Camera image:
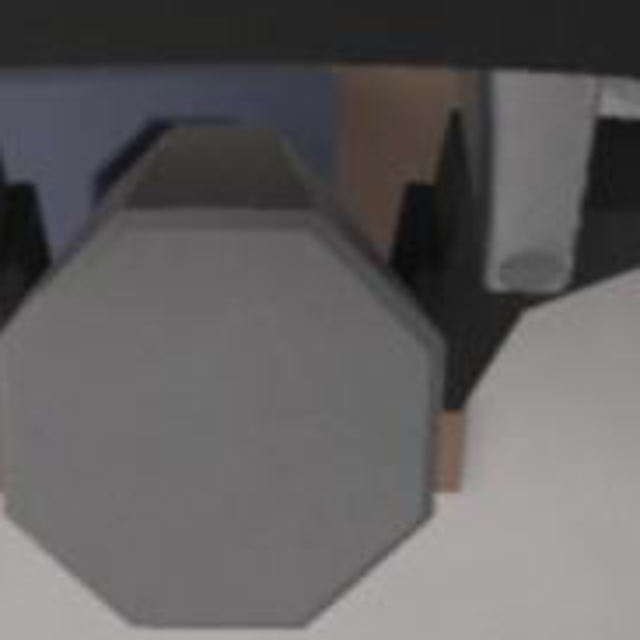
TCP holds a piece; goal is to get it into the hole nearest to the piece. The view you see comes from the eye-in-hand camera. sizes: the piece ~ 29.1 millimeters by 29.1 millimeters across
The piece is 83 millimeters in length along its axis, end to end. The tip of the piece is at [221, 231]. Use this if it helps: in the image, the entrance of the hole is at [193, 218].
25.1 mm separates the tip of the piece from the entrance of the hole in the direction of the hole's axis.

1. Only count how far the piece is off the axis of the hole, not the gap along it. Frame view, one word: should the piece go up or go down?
down
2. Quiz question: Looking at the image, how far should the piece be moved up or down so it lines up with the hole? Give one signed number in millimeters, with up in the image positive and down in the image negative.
-3 mm
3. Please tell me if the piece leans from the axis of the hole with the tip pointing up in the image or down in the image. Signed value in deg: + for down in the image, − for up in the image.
2
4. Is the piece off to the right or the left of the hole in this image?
The right
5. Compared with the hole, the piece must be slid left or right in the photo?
Left
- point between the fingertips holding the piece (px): [220, 370]
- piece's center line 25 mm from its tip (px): [221, 267]
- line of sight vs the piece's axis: 9°
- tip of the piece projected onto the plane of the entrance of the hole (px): [221, 200]
